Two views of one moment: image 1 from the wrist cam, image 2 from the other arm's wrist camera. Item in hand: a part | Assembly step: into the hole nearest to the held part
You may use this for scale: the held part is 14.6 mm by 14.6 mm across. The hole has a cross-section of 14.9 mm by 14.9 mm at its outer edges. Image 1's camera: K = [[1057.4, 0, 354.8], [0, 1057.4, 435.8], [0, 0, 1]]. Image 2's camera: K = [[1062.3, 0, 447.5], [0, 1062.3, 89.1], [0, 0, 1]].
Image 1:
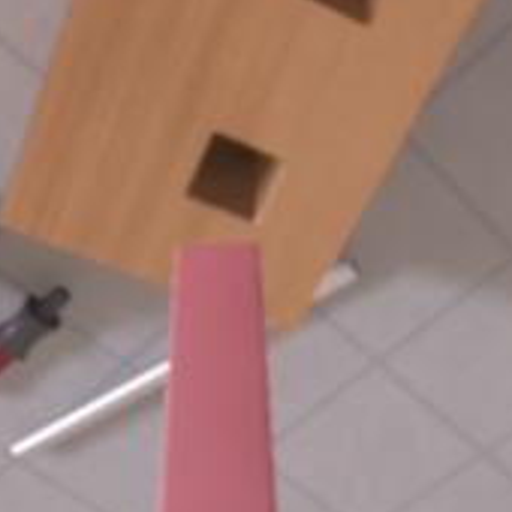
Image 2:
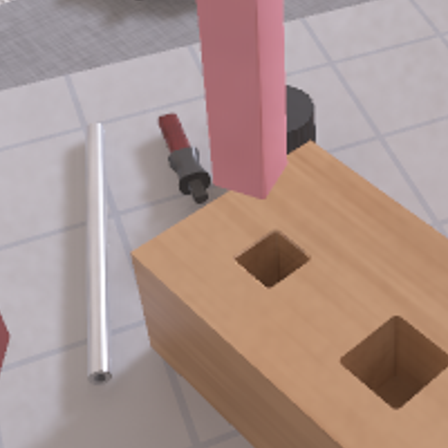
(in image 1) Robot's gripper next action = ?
Tilt the part's rear end 3° farther from the camera, pivoting on its tip. Twist it 25° clockwise, as seen from its rear end. Shift the part 2.5 mm right and 5.7 mm closer to the camera. Then slide it straight in.
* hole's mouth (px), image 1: (235, 179)
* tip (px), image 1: (219, 279)
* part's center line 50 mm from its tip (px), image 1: (219, 455)
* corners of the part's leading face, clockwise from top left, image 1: (175, 243), (259, 242), (261, 314), (180, 316)
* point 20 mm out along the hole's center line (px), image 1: (234, 231)
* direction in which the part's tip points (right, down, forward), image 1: [-0.10, -0.61, 0.78]
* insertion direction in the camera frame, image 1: [-0.08, -0.65, 0.75]
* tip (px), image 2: (250, 173)
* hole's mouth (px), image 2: (272, 258)
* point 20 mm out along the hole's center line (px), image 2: (267, 206)
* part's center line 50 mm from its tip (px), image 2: (241, 19)
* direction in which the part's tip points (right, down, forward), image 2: [-0.08, 0.75, 0.66]
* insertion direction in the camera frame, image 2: [-0.04, 0.77, 0.63]
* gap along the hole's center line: 27.5 mm
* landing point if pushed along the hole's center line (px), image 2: (258, 245)
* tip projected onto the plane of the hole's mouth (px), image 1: (222, 204)
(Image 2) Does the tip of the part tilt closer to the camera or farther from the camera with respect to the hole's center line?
farther
